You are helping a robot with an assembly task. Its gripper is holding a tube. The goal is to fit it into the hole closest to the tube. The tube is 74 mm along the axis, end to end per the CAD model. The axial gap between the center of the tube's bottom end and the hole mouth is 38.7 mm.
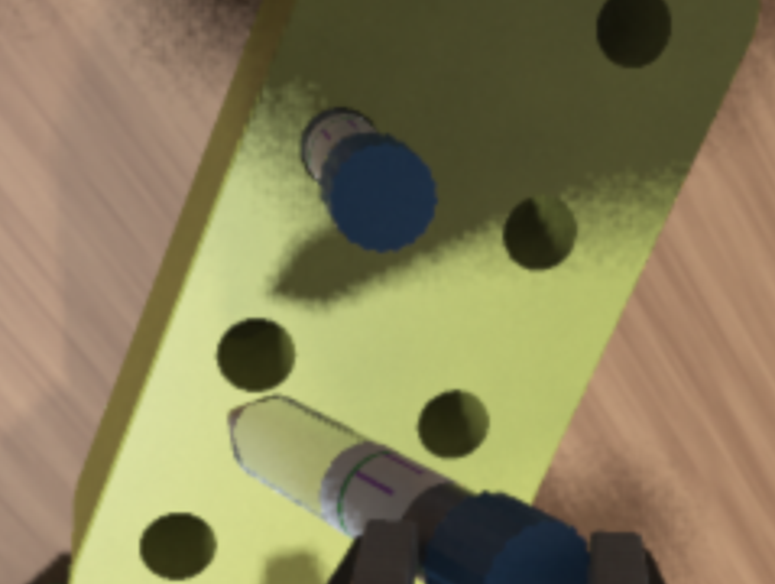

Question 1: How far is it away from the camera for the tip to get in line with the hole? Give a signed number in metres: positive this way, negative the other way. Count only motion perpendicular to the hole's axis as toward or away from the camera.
0.0044

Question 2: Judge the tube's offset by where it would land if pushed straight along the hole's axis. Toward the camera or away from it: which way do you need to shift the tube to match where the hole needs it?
Away

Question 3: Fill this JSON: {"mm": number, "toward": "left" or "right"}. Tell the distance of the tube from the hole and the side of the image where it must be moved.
{"mm": 5.8, "toward": "right"}

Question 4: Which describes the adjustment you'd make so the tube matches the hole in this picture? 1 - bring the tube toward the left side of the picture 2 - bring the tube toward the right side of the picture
2

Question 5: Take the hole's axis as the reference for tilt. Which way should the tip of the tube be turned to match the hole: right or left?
Right

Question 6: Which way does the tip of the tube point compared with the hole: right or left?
Left
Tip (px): (236, 416)
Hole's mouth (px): (256, 355)
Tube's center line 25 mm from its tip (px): (318, 463)
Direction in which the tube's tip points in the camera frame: [-0.61, -0.28, 0.74]
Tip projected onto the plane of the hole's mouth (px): (217, 341)
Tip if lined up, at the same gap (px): (280, 432)
